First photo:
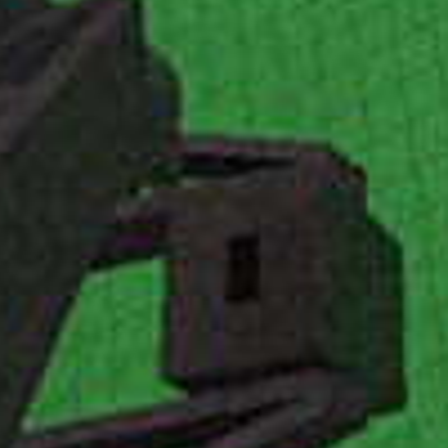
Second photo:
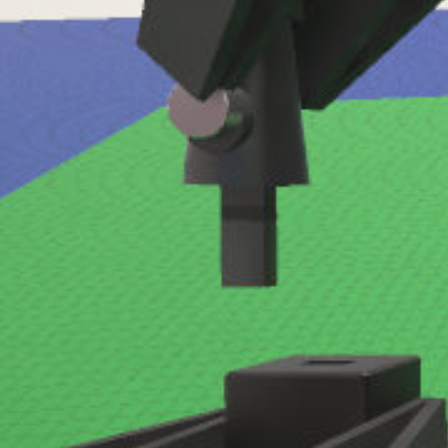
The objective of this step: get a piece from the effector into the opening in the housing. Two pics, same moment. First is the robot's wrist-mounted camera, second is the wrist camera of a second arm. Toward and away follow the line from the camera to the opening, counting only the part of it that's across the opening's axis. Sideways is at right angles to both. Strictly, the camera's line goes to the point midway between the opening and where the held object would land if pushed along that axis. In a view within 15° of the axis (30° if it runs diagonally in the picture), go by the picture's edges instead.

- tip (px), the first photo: (168, 159)
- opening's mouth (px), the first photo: (242, 268)
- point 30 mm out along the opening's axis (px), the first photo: (88, 154)
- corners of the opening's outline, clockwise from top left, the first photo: (227, 237), (260, 231), (258, 299), (224, 306)
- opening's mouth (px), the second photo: (327, 362)
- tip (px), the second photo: (249, 286)
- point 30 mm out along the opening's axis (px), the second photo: (323, 93)
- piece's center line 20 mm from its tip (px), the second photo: (247, 100)
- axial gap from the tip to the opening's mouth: 8.8 mm
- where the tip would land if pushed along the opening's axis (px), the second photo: (250, 367)
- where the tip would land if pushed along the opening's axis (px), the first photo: (208, 191)
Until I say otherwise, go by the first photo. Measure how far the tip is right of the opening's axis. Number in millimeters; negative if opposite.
-4.1
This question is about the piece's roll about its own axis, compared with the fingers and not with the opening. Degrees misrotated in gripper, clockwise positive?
-13.4°
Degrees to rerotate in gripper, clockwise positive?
+13.4°
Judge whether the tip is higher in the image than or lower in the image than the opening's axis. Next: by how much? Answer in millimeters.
higher, 6.0 mm
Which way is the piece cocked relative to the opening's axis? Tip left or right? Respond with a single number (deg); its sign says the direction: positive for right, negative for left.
+1.9
